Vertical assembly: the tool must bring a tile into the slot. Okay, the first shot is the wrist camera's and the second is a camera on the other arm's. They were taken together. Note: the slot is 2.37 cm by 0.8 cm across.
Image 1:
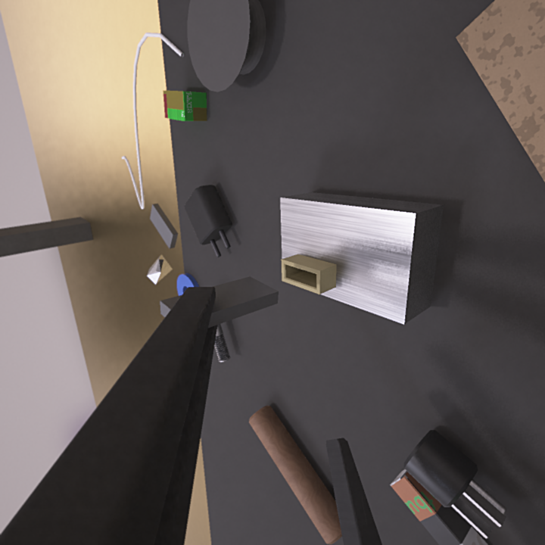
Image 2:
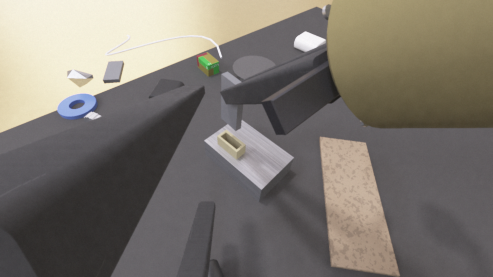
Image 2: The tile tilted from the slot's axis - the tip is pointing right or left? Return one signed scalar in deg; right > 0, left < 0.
-2
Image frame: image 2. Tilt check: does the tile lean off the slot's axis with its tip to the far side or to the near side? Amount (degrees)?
2 deg to the near side
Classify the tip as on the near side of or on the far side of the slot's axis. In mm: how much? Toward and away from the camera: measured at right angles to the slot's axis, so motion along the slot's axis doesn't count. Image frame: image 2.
0 mm
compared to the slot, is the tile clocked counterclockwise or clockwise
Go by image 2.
clockwise
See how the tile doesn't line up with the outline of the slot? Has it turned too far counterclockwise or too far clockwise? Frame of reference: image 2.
clockwise
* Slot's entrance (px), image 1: [299, 276]
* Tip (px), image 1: [263, 289]
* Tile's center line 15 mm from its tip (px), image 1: [239, 296]
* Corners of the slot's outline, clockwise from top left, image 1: [284, 264], [316, 274], [316, 288], [285, 277]
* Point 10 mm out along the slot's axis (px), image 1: [286, 281]
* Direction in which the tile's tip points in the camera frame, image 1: [0.75, -0.21, 0.63]
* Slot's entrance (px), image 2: [231, 140]
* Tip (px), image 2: [230, 123]
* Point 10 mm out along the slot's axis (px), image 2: [231, 134]
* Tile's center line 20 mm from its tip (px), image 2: [231, 107]
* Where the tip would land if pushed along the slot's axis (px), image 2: [230, 140]
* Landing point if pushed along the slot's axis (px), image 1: [298, 276]
